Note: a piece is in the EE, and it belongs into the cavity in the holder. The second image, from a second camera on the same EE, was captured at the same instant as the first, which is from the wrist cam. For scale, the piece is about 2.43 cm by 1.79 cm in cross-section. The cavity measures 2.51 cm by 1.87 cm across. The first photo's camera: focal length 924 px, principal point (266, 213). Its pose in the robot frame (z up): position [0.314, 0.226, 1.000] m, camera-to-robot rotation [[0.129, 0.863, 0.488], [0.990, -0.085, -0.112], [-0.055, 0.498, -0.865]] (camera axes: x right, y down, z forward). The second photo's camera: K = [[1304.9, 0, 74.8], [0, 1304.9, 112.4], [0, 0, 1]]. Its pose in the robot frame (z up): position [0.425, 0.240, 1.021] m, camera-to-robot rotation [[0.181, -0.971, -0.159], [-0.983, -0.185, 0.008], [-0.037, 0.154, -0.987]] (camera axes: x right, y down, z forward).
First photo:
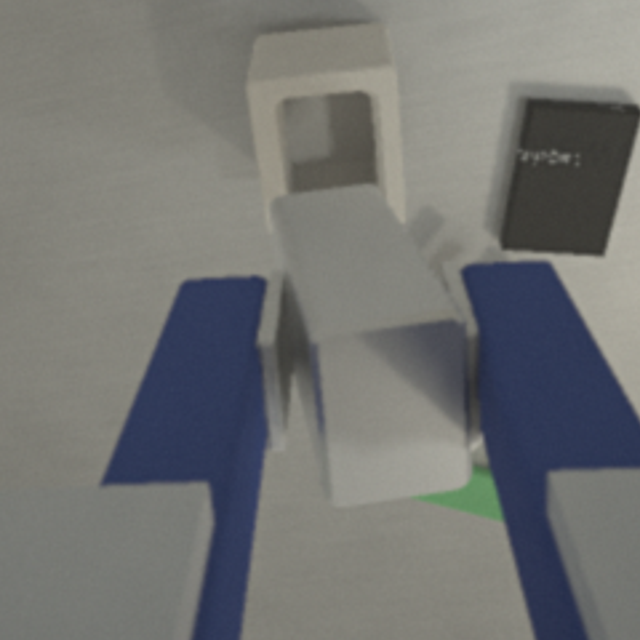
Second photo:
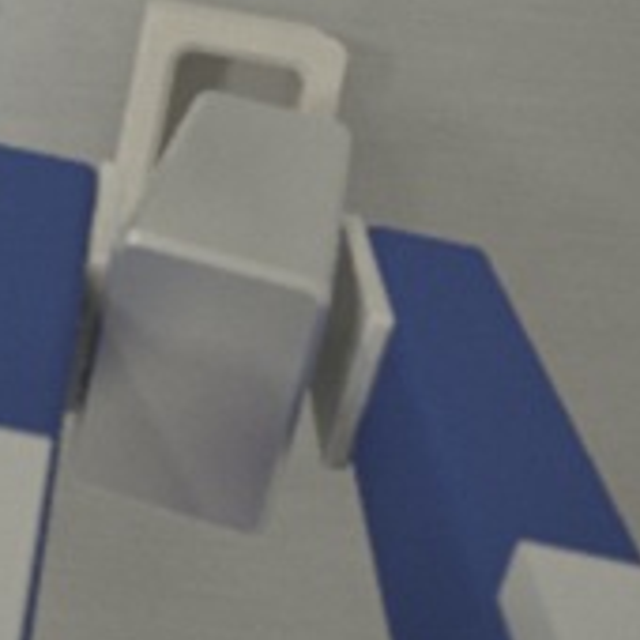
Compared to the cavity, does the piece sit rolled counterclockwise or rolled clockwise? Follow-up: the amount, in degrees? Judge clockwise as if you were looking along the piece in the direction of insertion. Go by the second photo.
clockwise, 2°

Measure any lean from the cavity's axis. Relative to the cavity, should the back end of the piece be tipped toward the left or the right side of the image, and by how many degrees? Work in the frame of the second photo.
Toward the right side, 11 degrees

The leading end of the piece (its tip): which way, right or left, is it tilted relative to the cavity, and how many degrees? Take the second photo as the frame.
Right, 11°

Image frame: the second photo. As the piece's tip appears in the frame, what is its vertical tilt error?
Tip tilted up

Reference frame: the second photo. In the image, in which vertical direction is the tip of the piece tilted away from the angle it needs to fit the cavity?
Up
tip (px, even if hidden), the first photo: (329, 259)
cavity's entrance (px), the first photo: (328, 156)
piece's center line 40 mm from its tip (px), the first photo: (383, 386)
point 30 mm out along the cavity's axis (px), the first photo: (329, 236)
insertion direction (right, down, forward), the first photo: [0.05, -0.50, 0.87]
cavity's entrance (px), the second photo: (226, 146)
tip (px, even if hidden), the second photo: (251, 203)
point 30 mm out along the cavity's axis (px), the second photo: (245, 191)
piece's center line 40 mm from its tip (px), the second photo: (201, 357)
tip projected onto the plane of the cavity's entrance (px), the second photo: (226, 145)
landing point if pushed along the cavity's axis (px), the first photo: (328, 157)
